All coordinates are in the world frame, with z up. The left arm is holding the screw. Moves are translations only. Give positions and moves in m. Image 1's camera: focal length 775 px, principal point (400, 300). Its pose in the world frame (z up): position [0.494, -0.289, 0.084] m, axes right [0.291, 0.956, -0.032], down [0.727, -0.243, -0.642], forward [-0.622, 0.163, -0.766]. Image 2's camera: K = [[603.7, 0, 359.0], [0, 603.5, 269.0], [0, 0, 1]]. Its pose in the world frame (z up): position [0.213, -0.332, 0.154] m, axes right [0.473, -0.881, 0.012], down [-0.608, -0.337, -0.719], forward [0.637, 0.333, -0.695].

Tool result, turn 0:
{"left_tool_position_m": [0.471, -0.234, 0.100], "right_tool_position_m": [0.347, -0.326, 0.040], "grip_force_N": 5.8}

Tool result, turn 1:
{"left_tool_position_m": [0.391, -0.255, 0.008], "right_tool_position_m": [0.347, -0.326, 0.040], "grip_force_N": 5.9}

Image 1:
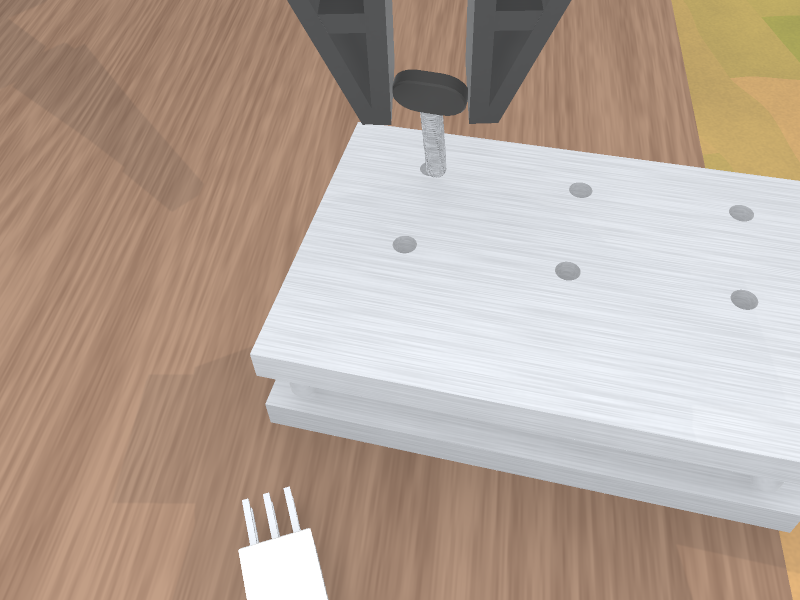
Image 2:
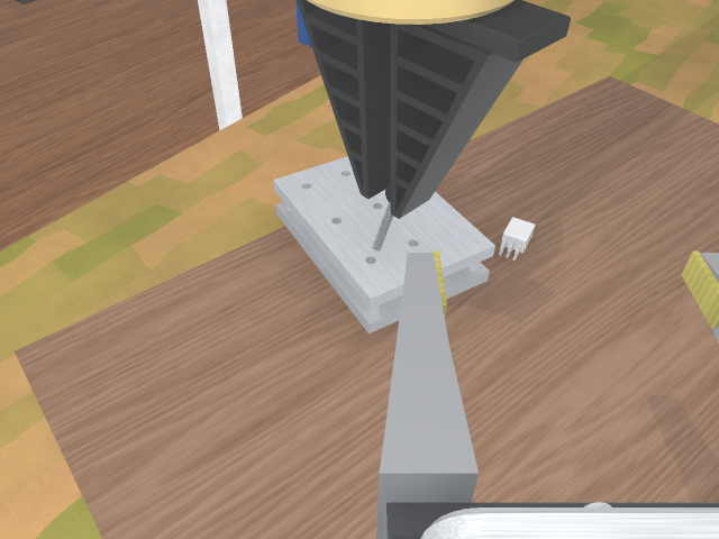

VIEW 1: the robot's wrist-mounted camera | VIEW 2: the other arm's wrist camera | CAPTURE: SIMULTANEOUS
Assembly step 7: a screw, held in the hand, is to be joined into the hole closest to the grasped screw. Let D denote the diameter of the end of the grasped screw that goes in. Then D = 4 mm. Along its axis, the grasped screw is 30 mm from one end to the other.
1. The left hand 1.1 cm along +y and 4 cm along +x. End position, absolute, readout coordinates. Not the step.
[0.431, -0.244, 0.008]

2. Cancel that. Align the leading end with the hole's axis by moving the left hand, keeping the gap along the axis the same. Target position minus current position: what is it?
[-0.004, 0.000, 0.000]
